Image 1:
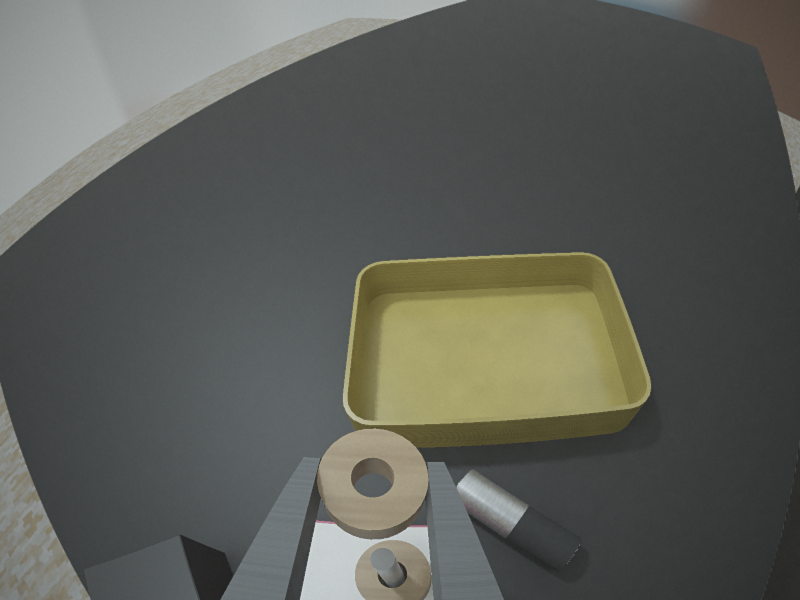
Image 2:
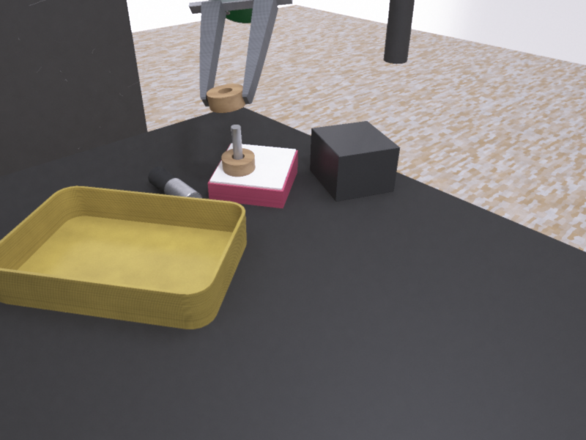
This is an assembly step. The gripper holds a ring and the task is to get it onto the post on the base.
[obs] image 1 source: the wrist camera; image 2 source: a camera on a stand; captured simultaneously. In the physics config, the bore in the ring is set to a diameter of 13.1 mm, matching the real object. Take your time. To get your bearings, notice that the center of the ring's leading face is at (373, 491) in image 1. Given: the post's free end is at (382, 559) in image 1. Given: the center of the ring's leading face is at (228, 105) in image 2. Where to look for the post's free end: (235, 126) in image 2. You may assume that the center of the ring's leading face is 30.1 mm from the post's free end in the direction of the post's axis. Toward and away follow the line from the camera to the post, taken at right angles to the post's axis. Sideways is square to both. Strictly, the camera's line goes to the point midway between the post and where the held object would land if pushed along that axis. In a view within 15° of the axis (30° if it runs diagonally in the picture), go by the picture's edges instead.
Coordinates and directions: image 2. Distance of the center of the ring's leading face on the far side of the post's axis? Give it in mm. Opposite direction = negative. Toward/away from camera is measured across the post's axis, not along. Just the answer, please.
-15.8

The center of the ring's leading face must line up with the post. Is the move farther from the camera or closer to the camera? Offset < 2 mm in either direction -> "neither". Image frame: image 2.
farther

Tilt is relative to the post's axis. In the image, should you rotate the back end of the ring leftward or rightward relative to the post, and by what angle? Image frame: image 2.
Rightward, 6°

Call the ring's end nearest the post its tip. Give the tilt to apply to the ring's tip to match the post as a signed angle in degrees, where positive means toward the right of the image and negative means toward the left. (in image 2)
-6°

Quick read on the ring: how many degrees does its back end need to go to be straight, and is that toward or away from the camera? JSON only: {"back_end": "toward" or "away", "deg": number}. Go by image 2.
{"back_end": "toward", "deg": 5}

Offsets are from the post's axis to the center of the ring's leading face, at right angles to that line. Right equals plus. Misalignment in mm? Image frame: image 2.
-5.1 mm

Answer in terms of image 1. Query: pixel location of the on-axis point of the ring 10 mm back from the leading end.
(372, 481)

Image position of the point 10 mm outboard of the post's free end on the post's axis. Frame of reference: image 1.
(378, 553)

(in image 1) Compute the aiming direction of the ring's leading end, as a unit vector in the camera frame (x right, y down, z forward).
[-0.03, 0.69, 0.72]

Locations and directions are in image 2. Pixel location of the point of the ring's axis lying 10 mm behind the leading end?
(226, 94)

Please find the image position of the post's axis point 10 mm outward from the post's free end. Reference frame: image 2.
(234, 117)

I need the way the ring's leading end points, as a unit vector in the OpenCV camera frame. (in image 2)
[0.12, 0.82, 0.56]

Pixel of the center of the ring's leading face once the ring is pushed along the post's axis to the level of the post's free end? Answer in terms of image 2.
(231, 135)

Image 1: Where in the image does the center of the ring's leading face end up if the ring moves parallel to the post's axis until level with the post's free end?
(384, 518)

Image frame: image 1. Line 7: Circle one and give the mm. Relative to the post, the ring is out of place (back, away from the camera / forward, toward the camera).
Back, away from the camera, 14.7 mm

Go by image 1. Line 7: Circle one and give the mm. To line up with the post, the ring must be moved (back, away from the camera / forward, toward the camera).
Forward, toward the camera, 14.7 mm
